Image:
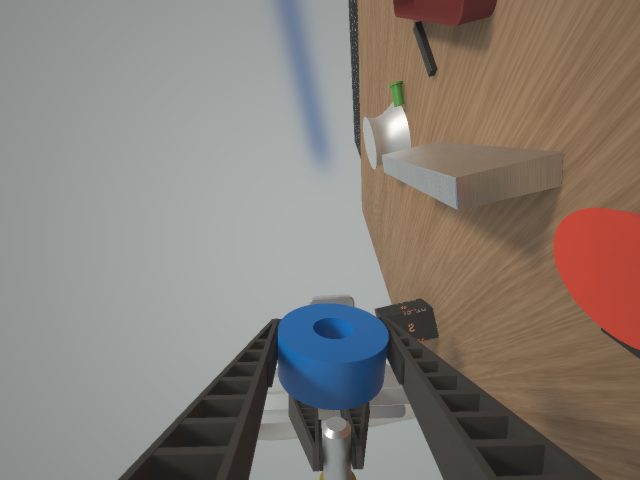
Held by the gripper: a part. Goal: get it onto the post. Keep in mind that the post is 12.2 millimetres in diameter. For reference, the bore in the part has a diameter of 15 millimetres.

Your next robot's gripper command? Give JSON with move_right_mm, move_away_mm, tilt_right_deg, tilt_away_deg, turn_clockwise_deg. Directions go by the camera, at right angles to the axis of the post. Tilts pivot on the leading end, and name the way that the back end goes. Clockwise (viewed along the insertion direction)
{"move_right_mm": 1.8, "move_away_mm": 5.3, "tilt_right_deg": -4, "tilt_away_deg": 5, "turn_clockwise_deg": 0}
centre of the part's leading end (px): [330, 369]
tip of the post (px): [336, 423]
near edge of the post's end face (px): [336, 431]
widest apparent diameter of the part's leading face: 106 px
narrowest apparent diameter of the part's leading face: 70 px
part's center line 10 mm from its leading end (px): [331, 346]
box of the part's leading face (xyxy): [277, 339, 383, 410]
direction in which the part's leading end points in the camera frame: [-0.04, 0.97, 0.25]
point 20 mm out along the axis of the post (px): [335, 380]
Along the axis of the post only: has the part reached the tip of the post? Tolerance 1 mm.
no
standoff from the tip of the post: 28.2 mm
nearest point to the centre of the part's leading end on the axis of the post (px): [335, 361]
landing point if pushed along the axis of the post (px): [332, 433]
